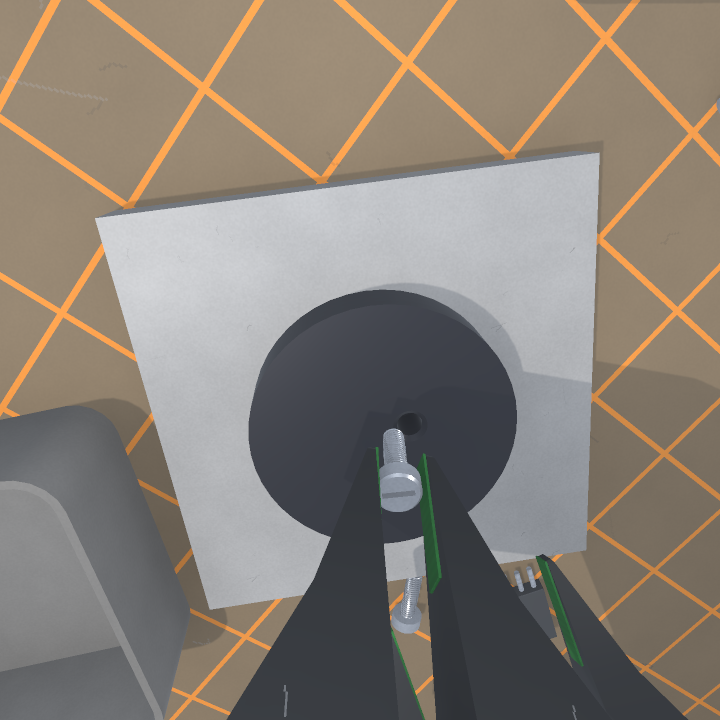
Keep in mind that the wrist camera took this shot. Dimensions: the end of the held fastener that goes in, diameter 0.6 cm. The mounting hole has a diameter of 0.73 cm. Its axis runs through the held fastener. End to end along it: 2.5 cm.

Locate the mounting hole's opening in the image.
(410, 426)

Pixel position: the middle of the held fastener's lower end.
(393, 437)

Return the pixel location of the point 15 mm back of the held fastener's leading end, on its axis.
(396, 469)

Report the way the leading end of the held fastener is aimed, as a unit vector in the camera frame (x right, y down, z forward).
[-0.01, -0.42, 0.91]

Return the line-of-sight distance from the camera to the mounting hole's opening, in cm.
16.7 cm

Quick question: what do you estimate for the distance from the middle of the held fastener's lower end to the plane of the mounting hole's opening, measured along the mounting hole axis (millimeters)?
7

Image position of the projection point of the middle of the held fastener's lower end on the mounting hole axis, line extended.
(414, 438)

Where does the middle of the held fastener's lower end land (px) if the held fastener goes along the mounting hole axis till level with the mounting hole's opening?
(390, 424)

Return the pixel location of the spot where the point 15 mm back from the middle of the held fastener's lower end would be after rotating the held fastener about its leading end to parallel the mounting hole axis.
(400, 466)

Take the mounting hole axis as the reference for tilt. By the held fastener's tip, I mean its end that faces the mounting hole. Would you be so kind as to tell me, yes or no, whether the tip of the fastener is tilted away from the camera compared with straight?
No

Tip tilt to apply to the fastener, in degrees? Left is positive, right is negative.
+5°

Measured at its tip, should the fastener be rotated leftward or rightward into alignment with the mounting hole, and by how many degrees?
Leftward, 5°

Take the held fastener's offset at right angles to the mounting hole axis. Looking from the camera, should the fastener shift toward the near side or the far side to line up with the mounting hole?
Far side

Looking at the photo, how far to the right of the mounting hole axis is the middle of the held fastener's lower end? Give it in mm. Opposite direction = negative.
-5

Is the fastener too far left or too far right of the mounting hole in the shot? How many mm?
Left, 5 mm
